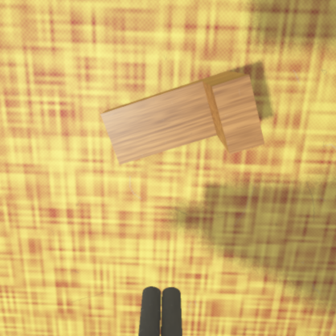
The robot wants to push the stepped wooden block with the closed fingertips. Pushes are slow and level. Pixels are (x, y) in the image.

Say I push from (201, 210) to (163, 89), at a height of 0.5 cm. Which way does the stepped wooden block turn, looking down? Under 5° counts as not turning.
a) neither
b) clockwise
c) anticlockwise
b
